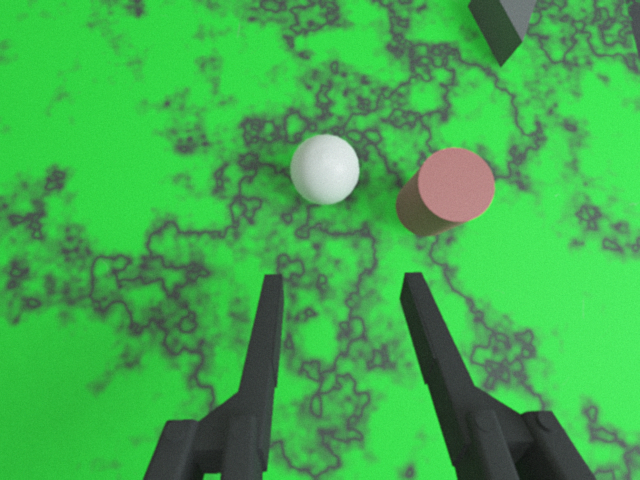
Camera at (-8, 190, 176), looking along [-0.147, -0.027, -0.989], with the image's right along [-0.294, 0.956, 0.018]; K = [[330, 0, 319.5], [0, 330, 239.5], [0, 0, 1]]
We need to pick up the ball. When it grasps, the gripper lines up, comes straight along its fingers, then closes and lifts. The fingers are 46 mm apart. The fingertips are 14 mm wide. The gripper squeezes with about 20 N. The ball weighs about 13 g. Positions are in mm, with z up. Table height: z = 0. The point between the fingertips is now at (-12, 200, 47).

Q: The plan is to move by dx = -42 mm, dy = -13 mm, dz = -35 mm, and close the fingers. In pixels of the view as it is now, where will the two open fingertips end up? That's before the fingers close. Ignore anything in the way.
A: (290, 200) and (380, 199)

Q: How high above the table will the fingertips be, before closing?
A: 11 mm

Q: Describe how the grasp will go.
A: A finger catches its edge, and pushes it aside.

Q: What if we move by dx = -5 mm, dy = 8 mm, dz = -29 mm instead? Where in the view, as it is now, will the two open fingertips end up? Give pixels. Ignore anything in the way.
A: (308, 282) and (405, 281)

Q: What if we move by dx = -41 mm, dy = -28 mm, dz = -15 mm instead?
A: (255, 181) and (357, 180)

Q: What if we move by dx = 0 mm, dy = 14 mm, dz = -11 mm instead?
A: (318, 297) and (426, 295)
